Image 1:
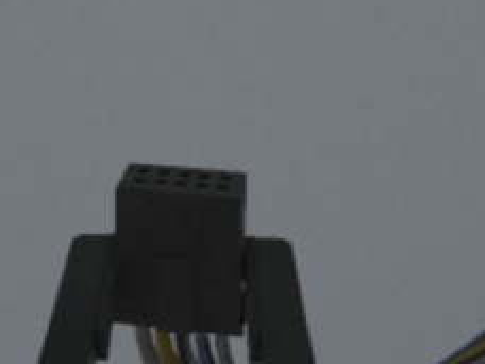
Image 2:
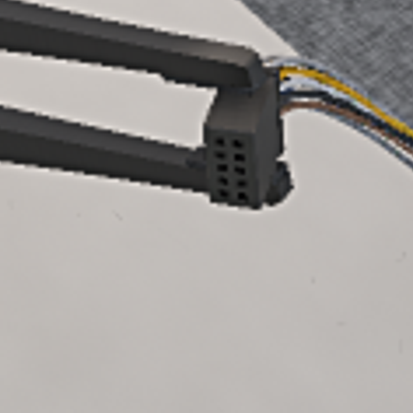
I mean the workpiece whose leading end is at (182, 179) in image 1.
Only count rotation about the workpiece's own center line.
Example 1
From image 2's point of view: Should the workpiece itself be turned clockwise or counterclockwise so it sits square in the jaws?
Counterclockwise
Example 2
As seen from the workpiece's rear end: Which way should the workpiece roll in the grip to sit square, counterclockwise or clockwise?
Clockwise
